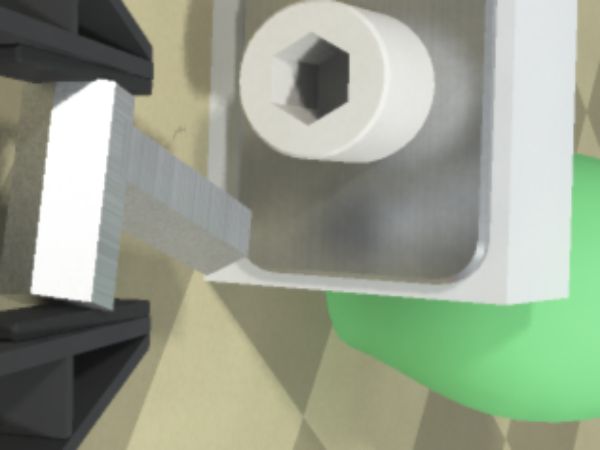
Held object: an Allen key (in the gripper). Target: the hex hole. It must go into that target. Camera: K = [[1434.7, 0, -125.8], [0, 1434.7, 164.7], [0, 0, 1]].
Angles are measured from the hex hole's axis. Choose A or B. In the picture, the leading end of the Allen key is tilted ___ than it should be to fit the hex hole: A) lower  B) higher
A

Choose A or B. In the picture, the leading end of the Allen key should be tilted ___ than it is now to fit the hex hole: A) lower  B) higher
B

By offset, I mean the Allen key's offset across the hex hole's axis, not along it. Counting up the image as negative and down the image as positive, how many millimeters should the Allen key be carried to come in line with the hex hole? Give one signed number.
-17.4 mm

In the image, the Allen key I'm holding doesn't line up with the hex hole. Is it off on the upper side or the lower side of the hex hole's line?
lower

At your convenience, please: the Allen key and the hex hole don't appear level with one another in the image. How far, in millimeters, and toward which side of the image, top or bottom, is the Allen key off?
Toward the bottom, 17.4 mm

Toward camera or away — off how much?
7.1 mm away from the camera.

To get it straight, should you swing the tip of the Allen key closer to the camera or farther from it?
closer

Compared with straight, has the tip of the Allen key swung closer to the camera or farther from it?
farther
